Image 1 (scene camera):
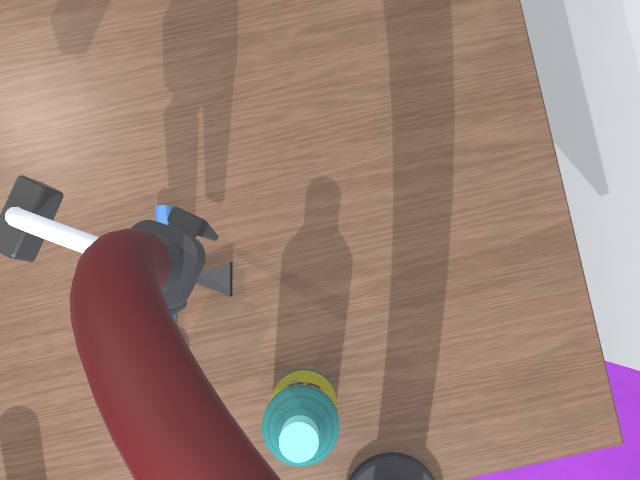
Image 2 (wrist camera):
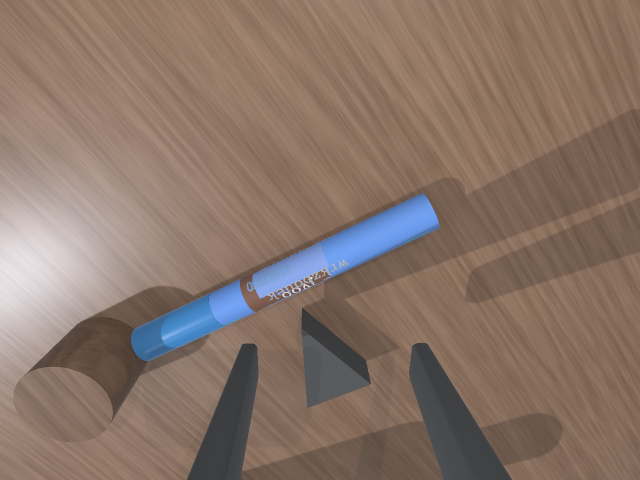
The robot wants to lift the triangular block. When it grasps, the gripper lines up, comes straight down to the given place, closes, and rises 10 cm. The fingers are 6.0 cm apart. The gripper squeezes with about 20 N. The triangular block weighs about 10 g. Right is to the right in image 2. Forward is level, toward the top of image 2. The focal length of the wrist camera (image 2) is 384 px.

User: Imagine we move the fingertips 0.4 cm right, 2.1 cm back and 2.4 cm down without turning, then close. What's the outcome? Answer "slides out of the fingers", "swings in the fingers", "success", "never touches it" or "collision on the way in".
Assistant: success

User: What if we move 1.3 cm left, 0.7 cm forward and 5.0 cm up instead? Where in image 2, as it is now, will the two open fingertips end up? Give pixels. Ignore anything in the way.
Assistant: (180, 461) and (408, 458)

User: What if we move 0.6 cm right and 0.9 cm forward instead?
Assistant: (272, 339) and (428, 339)
